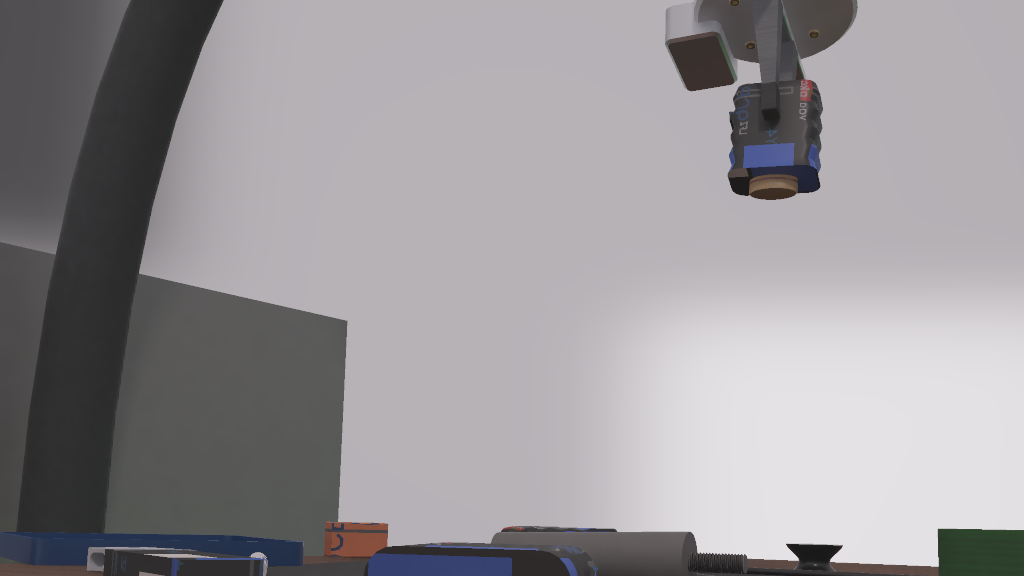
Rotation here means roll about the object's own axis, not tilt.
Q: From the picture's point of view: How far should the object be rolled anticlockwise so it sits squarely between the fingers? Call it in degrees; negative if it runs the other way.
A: 3.6

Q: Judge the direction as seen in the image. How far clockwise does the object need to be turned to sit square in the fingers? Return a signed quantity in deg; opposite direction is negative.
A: -3.6
